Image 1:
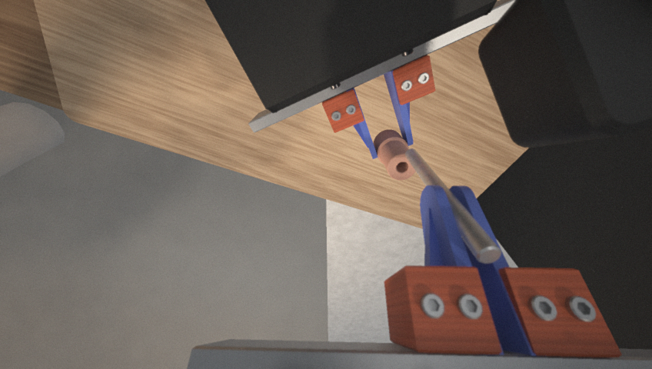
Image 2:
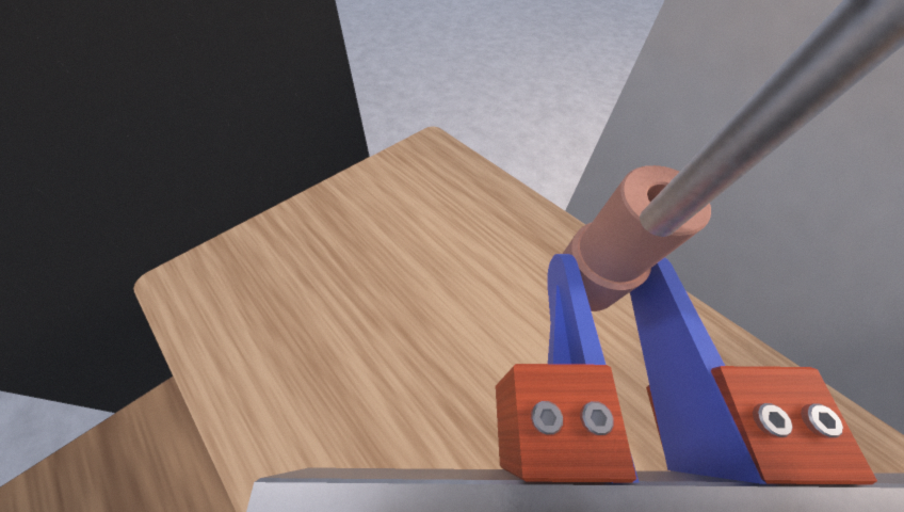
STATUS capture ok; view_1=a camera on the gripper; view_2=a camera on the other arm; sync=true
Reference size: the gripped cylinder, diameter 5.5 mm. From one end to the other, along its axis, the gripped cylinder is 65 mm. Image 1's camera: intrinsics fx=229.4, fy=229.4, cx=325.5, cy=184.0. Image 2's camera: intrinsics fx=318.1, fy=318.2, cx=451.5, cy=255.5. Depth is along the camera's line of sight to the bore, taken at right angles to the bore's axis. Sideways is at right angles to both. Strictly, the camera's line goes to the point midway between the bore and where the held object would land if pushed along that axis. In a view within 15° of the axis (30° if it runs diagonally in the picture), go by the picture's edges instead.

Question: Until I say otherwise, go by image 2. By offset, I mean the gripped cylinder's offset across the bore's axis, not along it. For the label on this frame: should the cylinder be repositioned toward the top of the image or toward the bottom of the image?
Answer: Top
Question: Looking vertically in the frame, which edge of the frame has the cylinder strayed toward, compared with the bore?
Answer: The bottom edge
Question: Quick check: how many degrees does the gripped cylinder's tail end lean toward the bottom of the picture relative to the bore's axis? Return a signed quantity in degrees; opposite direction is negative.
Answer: 1
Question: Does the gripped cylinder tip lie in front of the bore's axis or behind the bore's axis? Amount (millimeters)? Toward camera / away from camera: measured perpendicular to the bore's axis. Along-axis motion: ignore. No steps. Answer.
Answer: 8.6 mm in front
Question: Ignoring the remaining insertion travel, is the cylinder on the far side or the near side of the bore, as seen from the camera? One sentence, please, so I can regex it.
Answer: It is on the near side.
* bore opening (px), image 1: (402, 167)
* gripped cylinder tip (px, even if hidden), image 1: (410, 153)
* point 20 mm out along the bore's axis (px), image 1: (414, 187)
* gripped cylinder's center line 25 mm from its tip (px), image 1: (429, 177)
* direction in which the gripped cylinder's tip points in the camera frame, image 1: [0.04, -0.49, 0.87]
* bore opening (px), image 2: (666, 196)
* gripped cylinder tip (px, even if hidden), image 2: (655, 223)
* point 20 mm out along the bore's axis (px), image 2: (768, 92)
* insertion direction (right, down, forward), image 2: [-0.01, 0.46, 0.89]
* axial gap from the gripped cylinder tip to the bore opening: 2.2 mm
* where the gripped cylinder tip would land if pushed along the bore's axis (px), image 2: (647, 230)
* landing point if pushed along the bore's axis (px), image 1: (409, 151)
